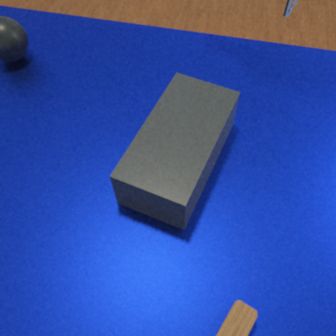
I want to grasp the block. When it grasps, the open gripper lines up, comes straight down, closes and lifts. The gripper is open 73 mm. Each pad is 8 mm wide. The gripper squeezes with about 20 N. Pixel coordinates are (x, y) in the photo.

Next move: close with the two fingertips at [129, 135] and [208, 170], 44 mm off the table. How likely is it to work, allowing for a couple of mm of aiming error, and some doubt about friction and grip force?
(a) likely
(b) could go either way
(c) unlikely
b
